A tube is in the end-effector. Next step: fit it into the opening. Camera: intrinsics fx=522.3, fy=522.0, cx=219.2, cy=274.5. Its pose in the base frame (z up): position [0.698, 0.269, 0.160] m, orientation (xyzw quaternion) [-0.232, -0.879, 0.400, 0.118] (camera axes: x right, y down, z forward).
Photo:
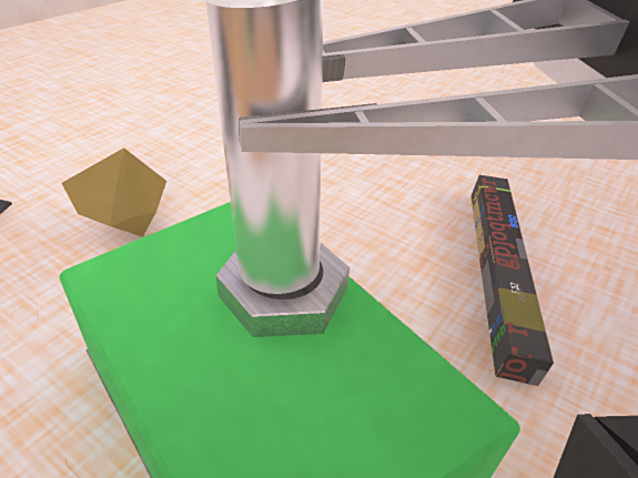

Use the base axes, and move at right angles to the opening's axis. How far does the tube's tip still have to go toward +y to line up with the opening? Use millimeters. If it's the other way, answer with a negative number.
0.5

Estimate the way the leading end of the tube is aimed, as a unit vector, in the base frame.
[-0.13, 0.05, -0.99]

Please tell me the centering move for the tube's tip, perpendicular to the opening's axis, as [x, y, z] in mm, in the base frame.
[-1.1, 0.5, 0.1]

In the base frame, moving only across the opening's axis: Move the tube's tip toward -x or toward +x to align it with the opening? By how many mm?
-x, 1.1 mm

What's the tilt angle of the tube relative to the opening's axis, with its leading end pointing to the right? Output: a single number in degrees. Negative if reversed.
3

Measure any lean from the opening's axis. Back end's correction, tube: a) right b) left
a

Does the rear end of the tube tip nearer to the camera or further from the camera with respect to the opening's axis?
further

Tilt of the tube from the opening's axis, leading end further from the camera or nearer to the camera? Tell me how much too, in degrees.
nearer, 2 deg

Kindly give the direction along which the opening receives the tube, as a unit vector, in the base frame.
[-0.11, 0.00, -0.99]

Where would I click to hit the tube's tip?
(278, 265)

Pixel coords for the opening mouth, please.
(282, 270)

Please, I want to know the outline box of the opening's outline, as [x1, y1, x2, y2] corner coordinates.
[242, 244, 323, 299]

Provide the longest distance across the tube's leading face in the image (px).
81 px

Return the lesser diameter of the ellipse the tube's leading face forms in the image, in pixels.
53 px

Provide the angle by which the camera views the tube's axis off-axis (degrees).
49 deg

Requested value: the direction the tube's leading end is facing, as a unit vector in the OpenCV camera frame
[0.12, 0.74, 0.66]

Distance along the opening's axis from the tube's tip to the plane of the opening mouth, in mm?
2.1 mm

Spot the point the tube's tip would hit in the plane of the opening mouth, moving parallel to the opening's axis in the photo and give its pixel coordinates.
(278, 270)

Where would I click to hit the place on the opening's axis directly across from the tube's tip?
(282, 265)

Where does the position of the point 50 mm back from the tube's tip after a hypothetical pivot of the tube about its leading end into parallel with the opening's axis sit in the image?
(279, 106)
